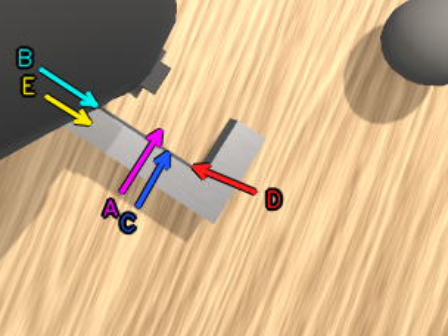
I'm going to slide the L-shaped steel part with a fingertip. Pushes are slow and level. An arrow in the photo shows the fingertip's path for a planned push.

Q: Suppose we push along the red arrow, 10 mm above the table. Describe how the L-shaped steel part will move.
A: It slides along with almost no turn.

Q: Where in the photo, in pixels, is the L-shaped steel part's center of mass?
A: [166, 155]

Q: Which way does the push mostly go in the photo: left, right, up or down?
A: left

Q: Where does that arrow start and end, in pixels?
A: From [254, 191] to [194, 167]
